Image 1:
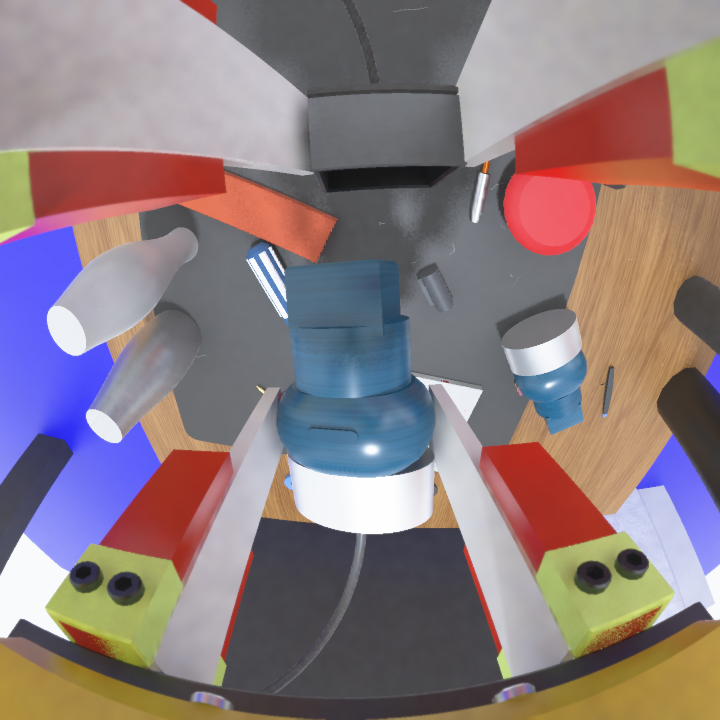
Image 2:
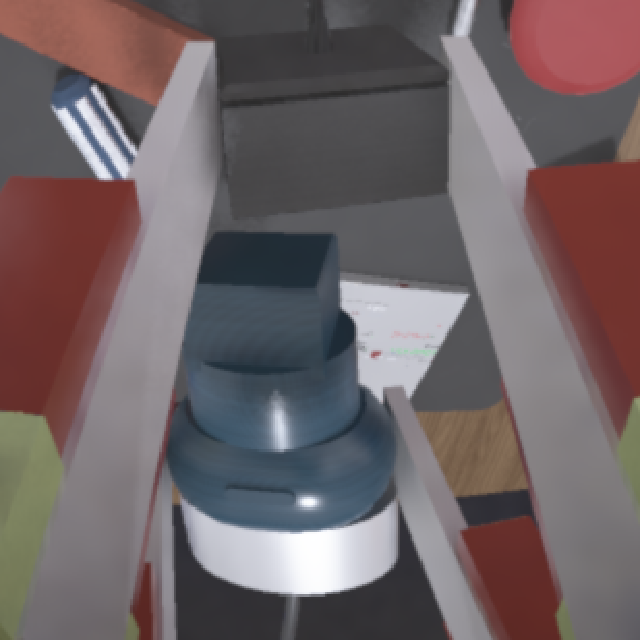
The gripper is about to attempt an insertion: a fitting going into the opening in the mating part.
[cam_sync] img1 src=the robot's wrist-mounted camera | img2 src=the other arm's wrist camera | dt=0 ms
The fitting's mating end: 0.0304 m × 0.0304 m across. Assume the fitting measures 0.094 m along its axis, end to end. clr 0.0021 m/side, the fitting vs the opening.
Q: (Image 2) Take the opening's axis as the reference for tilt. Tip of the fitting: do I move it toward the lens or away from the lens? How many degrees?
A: Toward the lens, 4°
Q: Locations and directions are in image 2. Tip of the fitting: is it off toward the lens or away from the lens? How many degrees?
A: Away from the lens, 4°
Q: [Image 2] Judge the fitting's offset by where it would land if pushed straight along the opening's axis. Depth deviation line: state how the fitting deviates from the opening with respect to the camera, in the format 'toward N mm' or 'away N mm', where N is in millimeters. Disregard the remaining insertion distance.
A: away 11.0 mm
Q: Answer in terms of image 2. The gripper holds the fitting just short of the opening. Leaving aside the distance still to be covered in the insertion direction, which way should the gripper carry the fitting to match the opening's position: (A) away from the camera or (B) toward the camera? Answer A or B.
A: B
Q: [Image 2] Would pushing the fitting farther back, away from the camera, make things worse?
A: Yes
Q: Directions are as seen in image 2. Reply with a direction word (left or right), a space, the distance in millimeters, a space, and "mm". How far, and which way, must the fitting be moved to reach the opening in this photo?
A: right 14.8 mm
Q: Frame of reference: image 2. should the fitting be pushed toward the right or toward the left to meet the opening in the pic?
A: toward the right
